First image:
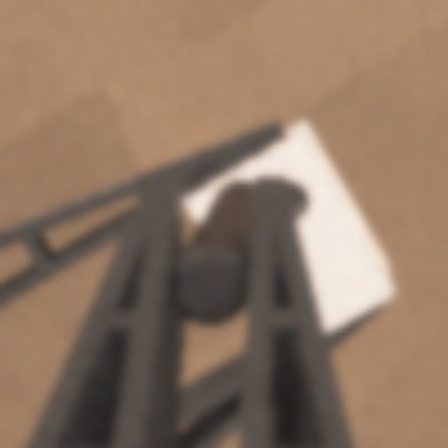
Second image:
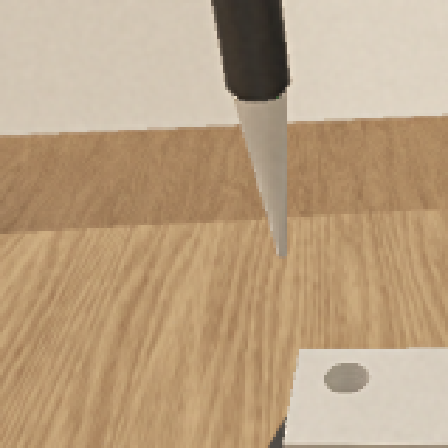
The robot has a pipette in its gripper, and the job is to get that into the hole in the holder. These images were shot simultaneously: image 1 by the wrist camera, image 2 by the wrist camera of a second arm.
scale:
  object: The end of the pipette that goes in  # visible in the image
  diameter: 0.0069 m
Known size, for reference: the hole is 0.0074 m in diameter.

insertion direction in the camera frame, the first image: [0.00, -0.11, 0.99]
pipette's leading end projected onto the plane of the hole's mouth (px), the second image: (301, 385)
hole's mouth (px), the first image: (288, 201)
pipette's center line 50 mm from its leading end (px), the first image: (232, 231)
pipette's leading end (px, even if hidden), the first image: (251, 187)
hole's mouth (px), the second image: (346, 378)
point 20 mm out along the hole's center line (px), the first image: (285, 217)
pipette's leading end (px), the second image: (282, 255)
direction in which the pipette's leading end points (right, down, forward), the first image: [0.00, -0.11, 0.99]
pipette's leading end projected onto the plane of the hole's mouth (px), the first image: (257, 170)
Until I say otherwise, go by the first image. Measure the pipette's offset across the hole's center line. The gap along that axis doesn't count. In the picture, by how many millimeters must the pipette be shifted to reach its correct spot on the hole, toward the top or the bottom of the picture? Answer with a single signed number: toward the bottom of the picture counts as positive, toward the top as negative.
+5.2 mm
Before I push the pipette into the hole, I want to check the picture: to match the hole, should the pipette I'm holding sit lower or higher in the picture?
lower
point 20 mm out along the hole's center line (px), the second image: (336, 276)
